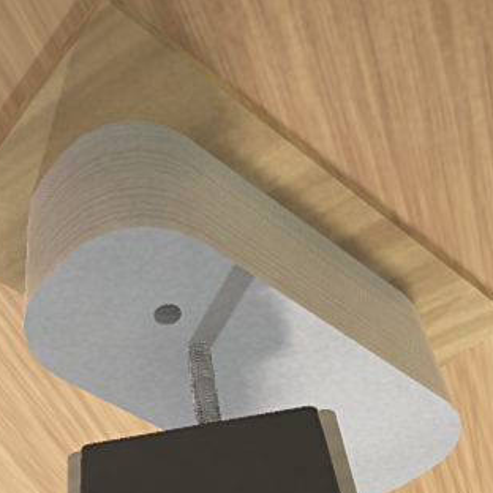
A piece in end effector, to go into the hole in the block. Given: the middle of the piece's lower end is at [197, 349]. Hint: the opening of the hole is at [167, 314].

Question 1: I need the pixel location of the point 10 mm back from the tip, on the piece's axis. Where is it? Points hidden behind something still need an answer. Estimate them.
[207, 410]

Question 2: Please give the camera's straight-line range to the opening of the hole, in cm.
9.7 cm

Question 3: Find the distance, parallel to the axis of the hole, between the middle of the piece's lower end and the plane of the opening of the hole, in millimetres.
0.2 mm

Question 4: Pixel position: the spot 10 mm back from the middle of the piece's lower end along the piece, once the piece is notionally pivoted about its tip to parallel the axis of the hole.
[206, 411]

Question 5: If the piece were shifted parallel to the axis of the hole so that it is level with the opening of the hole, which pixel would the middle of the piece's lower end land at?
[197, 348]

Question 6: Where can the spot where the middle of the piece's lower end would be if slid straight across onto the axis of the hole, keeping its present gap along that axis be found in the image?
[167, 315]

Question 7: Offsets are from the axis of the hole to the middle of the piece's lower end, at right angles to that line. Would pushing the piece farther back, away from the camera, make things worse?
Yes

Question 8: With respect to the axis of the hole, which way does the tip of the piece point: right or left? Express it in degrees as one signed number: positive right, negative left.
-0.2

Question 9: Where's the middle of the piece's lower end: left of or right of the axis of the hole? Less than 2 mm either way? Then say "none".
Right

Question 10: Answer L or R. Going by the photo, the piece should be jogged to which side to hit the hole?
L
